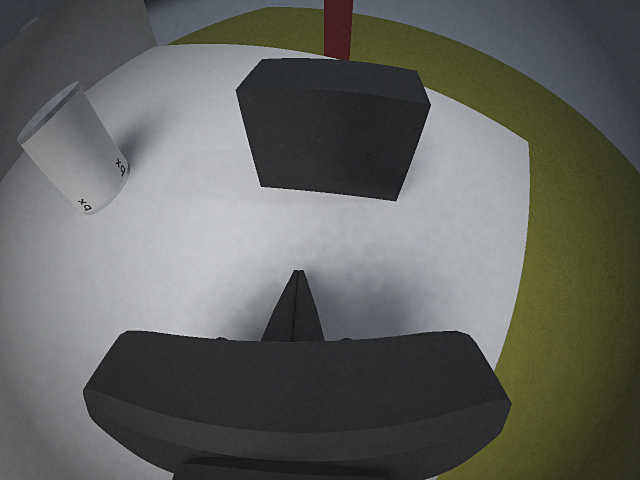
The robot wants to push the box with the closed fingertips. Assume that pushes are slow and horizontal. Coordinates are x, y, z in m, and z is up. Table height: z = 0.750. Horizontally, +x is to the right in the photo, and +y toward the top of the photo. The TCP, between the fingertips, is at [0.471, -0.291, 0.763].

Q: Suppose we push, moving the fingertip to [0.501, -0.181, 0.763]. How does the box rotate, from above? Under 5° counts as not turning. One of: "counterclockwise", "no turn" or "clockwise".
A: counterclockwise
